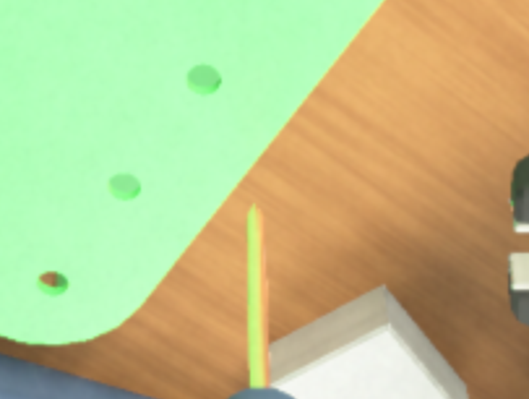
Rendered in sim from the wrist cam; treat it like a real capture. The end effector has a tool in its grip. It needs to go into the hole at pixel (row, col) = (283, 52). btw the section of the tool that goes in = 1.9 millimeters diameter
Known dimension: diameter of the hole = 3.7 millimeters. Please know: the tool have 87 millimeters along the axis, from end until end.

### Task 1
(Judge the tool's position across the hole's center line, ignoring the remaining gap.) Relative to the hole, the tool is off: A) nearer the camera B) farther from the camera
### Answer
A

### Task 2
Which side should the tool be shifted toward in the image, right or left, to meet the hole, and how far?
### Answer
Left, 22 mm
